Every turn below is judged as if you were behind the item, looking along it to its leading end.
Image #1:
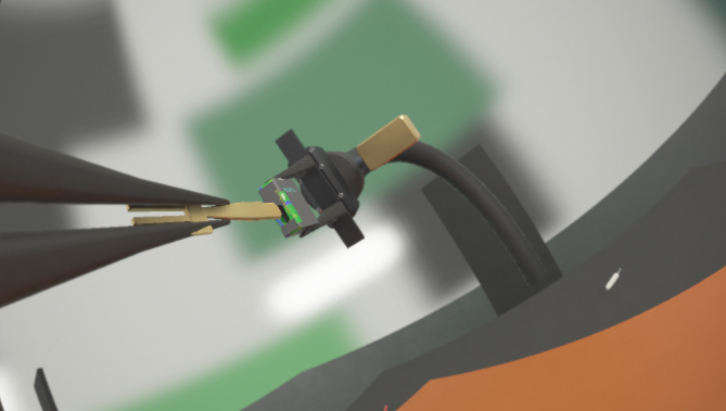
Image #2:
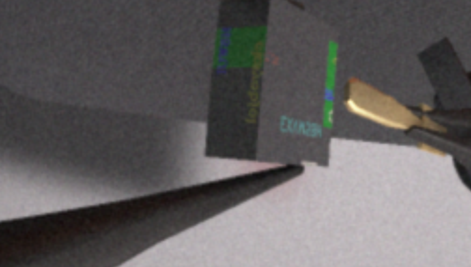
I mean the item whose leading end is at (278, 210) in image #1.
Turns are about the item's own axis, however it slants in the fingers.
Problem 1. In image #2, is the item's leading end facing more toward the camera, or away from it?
toward

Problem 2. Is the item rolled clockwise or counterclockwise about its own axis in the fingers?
counterclockwise

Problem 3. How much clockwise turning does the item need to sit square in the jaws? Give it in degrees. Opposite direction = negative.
29
